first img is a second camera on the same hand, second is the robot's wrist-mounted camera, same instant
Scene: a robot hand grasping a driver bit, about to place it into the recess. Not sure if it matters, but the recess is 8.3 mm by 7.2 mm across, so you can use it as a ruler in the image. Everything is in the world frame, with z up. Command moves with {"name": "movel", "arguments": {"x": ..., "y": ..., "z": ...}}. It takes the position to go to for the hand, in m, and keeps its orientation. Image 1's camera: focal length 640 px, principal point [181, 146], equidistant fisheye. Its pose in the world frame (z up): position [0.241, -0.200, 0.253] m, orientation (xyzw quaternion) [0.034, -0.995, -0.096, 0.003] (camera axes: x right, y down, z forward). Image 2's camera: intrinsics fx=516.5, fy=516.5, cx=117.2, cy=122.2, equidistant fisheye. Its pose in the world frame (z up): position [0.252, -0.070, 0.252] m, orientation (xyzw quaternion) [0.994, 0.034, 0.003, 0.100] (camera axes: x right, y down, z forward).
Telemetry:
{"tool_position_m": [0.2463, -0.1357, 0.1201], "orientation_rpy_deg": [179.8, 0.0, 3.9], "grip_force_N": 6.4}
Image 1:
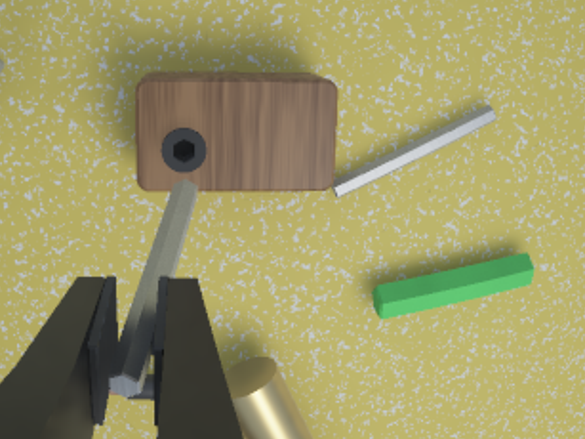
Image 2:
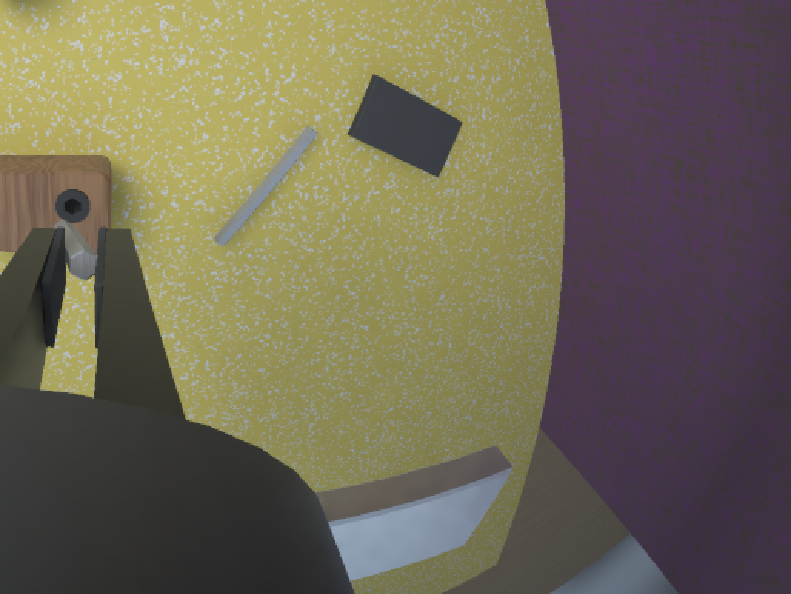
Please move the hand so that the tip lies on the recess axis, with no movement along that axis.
{"name": "movel", "arguments": {"x": 0.2470, "y": -0.1401, "z": 0.1201}}
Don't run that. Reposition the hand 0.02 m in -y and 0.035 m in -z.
{"name": "movel", "arguments": {"x": 0.2463, "y": -0.1557, "z": 0.0851}}
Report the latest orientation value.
[179.8, 0.0, 3.9]
